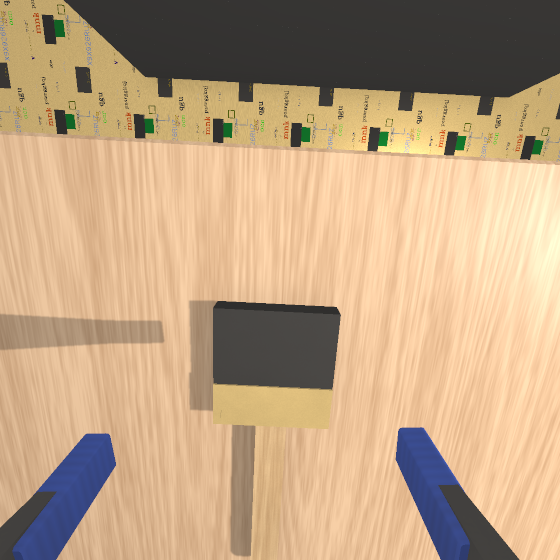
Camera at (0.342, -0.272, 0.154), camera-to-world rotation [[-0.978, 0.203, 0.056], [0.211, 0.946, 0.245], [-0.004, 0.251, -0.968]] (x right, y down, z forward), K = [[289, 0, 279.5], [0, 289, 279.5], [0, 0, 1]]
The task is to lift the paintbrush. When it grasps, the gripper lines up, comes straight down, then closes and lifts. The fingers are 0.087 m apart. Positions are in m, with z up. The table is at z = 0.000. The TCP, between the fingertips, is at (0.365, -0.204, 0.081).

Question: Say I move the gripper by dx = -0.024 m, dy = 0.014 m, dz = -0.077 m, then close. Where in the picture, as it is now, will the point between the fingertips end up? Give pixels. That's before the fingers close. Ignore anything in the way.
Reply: (313, 350)

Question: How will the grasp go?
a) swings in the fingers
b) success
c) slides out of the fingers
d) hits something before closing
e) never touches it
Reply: d
